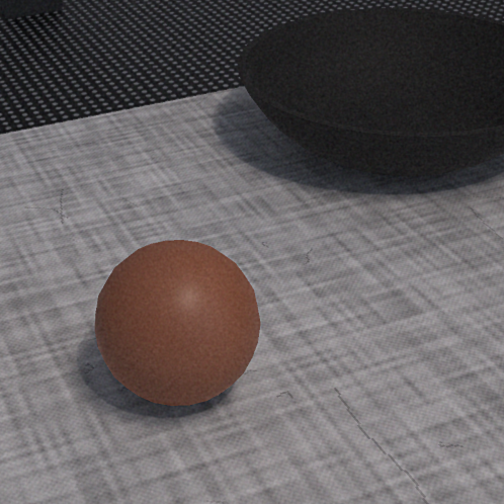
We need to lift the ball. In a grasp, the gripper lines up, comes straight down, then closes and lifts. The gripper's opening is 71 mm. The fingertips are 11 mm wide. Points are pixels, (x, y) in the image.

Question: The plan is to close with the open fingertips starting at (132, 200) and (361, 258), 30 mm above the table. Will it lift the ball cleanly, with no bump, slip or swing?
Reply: No.
